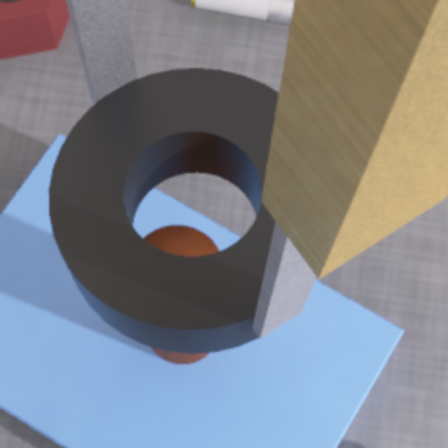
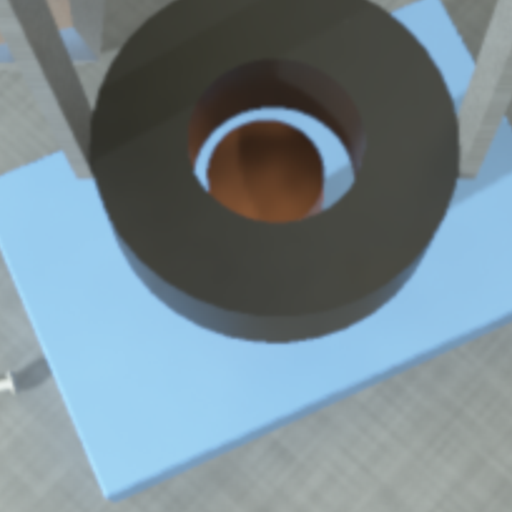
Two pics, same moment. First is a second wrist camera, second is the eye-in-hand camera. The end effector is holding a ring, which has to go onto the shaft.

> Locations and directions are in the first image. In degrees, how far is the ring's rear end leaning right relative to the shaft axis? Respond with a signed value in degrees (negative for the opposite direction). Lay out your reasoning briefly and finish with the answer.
Leading end at (195, 229)
10 mm back along its center line: (193, 209)
If it were straight, that would be at (194, 211)
The difference has a component of 0.7 px left
At about 4.18 px/mm, that's 0.7 / 4.18 = 0.2 mm
Its rear end leans asin(0.2 / 10) = 1° that way, so its leading end points right
Final answer: -1
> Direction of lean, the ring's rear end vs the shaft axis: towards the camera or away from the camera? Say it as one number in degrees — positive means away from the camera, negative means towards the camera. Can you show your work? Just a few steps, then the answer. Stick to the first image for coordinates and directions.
Leading end at (195, 229)
10 mm back along its center line: (193, 209)
If it were straight, that would be at (194, 211)
The difference has a component of 1.4 px away from the camera
At about 3.88 px/mm, that's 1.4 / 3.88 = 0.4 mm
Its rear end leans asin(0.4 / 10) = 2° that way, so its leading end points towards the camera
Final answer: 2
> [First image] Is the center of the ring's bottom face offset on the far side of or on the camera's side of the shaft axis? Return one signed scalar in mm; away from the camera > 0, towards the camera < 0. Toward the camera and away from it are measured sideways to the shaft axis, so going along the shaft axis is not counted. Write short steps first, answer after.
The first image: leading end at (195, 229), shaft at (176, 268)
The second image: leading end at (274, 182), shaft at (265, 173)
Let g be the gap along the axis, d the offset away from the first image's camera, and s the offset to the right in the first image
s ≈ 5.5 mm
In the first image it looks 9.3 mm out along the axis: 0.37 g + 0.93 d - 0.04 s = 9.3
In the second image it looks -1.8 mm out along the axis: 0.43 g - 0.5 d - 0.75 s = -1.8
Solving: g = 11.8 mm, d = 5.5 mm
Final answer: 5.5
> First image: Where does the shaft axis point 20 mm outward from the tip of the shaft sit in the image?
(173, 237)
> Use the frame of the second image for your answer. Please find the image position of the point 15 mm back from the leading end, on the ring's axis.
(276, 146)
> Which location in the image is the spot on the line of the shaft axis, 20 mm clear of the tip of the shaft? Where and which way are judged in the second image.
(262, 127)
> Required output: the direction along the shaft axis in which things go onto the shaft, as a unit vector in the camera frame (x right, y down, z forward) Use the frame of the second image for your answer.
[0.00, 0.21, 0.98]
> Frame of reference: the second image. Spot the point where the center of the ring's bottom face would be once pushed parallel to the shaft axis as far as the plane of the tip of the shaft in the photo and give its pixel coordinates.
(275, 206)
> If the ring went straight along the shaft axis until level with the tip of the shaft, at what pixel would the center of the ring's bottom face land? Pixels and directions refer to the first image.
(195, 248)
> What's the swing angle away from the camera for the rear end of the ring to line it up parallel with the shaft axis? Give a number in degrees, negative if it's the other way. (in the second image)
0
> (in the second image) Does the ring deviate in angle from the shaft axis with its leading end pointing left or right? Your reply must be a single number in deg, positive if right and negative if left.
-2
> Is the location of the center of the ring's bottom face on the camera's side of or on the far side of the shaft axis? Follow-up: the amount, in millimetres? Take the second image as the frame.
Camera's side, 7.6 mm
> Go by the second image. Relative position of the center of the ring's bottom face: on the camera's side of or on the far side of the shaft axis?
Camera's side
